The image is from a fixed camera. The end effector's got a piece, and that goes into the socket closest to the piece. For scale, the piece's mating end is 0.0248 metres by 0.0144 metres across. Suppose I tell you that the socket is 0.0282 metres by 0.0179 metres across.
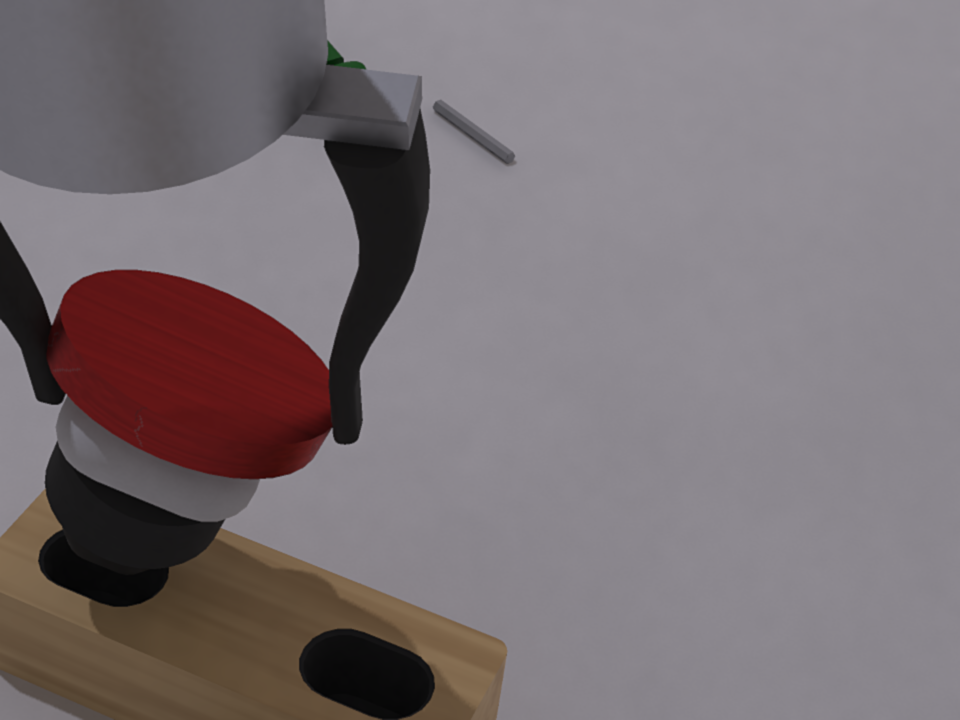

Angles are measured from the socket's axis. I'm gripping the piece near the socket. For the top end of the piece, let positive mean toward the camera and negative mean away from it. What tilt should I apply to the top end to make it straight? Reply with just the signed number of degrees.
-12
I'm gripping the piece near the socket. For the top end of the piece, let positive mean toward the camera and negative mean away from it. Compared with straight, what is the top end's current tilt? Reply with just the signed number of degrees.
12
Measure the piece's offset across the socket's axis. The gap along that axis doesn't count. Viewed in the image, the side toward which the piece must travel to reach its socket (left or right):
Left
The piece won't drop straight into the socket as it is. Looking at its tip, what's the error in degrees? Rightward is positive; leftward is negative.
-17°
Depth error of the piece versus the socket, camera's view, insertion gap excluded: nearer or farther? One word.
farther
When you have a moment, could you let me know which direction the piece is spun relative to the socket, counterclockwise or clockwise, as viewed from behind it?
Counterclockwise
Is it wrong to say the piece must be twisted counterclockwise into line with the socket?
Yes
